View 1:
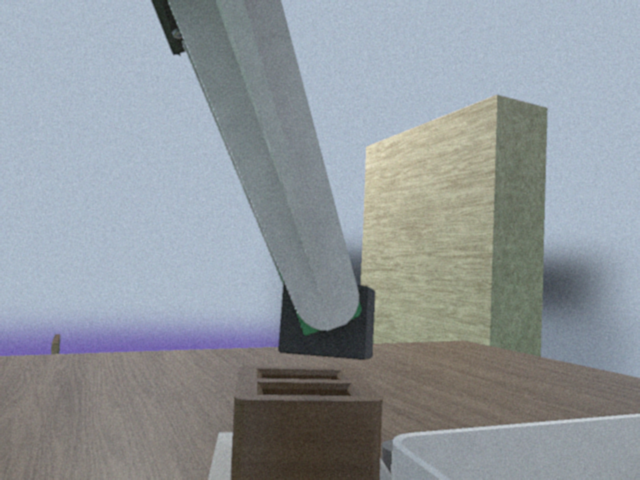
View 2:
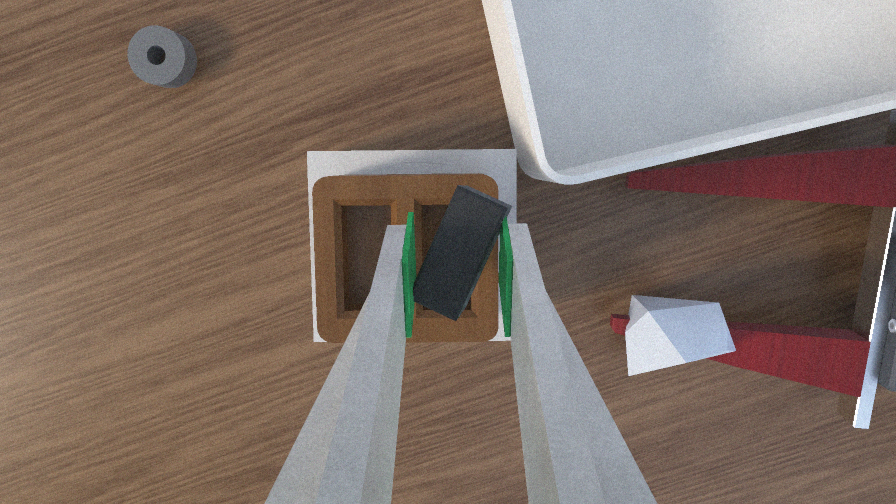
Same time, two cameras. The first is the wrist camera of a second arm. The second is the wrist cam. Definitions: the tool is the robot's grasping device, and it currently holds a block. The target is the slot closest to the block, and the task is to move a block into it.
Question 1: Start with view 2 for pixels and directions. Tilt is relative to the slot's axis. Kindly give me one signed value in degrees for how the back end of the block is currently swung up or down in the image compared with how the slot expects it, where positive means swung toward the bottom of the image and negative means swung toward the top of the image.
-2.2°
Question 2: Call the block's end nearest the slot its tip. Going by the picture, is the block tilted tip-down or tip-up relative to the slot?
tip-down
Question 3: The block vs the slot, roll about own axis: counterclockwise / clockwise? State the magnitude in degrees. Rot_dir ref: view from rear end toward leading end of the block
Clockwise, 24.7°
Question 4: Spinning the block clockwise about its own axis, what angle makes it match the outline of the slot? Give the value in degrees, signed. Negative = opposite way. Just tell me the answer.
-24.7
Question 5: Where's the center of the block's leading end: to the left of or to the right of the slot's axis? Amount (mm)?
Right, 6 mm
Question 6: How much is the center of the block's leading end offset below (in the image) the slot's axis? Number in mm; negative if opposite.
-5
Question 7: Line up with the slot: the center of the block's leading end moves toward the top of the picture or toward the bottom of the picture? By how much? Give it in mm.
Down, 5 mm
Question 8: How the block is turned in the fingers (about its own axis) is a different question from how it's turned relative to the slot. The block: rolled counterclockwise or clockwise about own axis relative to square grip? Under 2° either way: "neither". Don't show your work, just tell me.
Clockwise
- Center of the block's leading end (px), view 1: [325, 356]
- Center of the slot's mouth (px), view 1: [307, 388]
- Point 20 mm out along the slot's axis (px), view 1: [309, 332]
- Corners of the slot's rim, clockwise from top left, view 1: [262, 383], [347, 384], [355, 394], [262, 393]
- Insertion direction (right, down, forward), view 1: [-0.04, 1.00, -0.03]
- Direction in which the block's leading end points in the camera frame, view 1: [-0.07, 0.99, -0.16]
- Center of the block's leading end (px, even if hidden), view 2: [467, 246]
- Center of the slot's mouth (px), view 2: [446, 258]
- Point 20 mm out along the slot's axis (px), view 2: [445, 268]
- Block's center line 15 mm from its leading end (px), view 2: [461, 250]
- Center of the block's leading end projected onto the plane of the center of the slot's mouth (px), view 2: [466, 241]
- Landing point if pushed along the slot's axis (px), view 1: [324, 393]
